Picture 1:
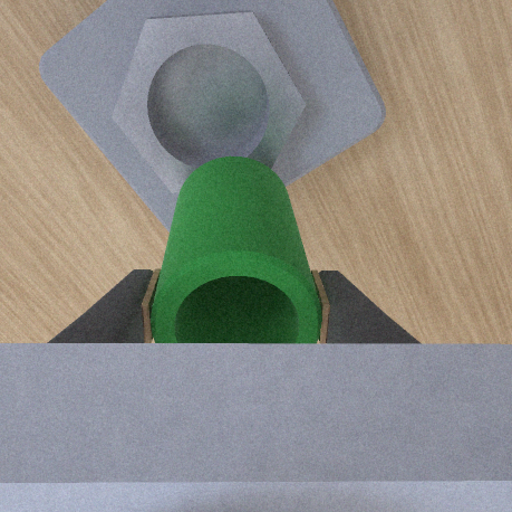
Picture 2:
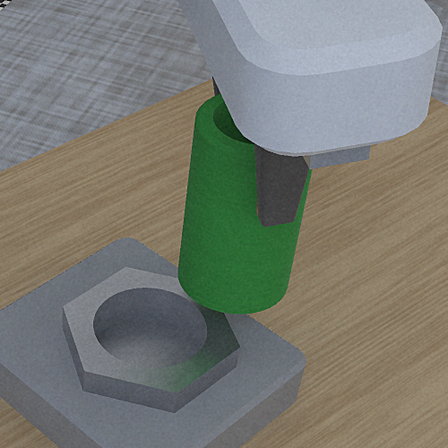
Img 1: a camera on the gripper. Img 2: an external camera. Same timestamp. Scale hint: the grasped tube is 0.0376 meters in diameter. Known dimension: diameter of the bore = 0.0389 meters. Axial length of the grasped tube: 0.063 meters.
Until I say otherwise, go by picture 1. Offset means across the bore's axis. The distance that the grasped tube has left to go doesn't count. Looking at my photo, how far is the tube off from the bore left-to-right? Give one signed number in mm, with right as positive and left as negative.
+11.1 mm

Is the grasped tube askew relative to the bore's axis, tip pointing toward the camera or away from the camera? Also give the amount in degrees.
1° away

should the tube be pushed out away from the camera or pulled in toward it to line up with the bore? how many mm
pulled in toward the camera, 28.6 mm
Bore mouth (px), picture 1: (208,110)
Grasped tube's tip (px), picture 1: (233,212)
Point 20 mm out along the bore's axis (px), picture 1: (204,127)
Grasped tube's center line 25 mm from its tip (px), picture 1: (234,247)
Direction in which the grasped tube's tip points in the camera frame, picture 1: [-0.04, -0.51, 0.86]
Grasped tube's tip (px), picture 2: (232,276)
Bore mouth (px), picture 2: (150,326)
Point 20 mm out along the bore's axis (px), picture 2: (155,282)
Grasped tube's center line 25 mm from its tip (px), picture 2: (242,218)
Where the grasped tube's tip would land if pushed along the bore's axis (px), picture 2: (228,302)
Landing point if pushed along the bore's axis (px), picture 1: (234,197)

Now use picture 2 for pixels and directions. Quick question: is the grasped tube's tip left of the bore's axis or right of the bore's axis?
Right

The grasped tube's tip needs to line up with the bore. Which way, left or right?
Left
